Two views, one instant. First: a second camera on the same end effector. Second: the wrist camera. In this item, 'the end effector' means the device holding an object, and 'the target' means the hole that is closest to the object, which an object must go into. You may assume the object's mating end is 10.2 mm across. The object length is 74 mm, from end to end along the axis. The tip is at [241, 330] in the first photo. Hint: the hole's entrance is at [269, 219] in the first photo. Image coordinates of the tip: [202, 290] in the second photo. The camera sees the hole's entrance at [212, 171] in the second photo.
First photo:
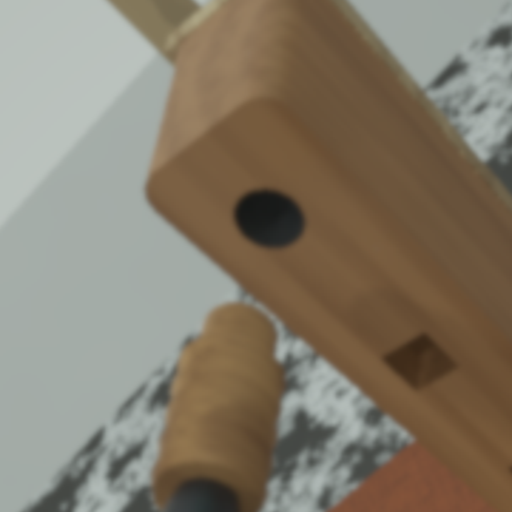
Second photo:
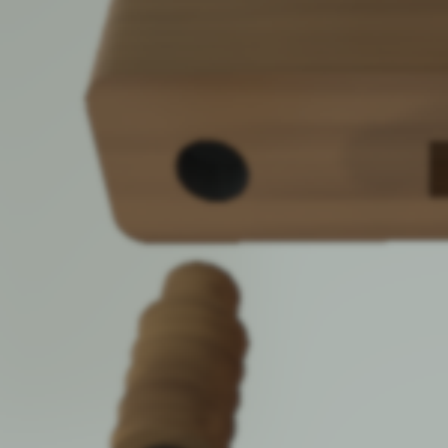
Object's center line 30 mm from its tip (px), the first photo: [209, 490]
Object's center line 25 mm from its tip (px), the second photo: [176, 427]

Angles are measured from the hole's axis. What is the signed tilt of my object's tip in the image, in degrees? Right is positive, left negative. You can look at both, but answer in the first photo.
2°

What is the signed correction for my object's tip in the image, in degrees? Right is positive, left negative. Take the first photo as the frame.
-2°
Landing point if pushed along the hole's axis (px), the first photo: [257, 230]

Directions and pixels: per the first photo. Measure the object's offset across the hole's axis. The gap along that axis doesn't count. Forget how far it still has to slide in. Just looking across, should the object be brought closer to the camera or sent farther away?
closer

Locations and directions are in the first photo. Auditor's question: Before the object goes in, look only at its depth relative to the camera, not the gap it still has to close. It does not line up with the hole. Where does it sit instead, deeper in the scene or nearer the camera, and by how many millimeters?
Deeper in the scene, 2.3 mm

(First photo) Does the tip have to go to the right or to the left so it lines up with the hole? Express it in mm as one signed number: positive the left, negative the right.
-1.5

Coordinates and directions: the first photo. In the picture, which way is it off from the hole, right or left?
left

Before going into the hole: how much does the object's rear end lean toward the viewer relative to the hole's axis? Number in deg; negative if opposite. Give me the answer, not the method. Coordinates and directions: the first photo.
1
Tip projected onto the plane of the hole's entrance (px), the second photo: [216, 188]
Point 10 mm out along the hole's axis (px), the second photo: [206, 215]
